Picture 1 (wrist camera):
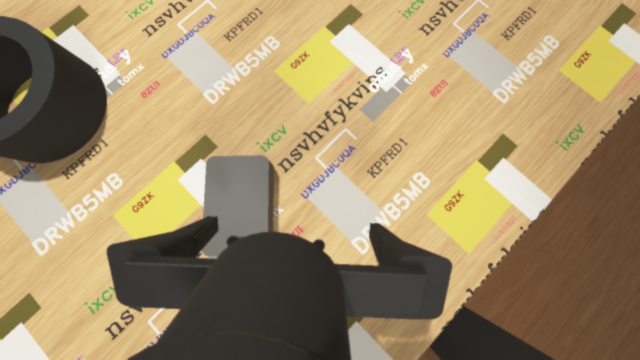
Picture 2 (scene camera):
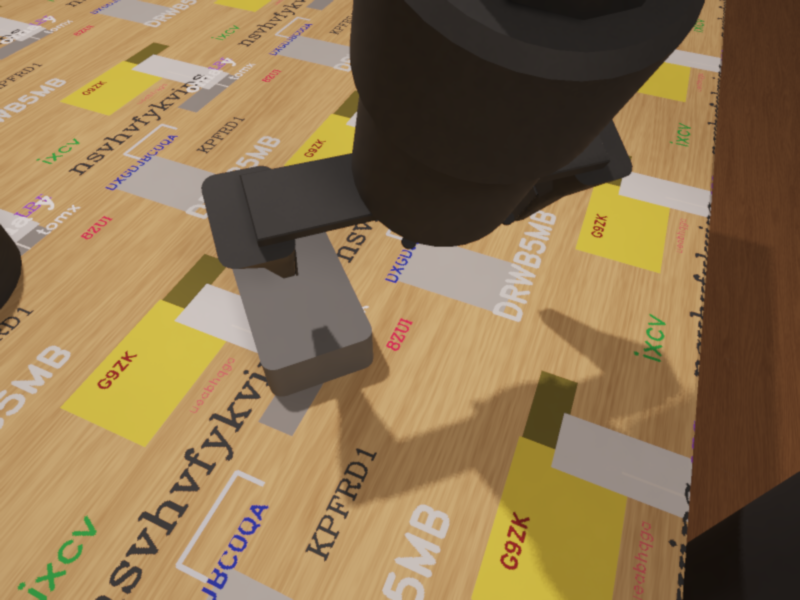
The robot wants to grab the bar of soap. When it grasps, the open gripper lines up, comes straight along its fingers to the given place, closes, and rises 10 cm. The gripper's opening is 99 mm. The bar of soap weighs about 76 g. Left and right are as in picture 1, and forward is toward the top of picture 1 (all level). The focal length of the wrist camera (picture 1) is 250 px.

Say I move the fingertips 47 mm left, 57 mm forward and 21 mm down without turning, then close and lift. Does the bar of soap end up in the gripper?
No

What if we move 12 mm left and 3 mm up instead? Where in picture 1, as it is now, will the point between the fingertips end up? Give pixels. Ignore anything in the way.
[275, 226]

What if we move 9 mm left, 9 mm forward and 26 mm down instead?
[285, 214]

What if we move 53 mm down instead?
[300, 224]

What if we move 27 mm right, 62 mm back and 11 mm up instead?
[336, 336]
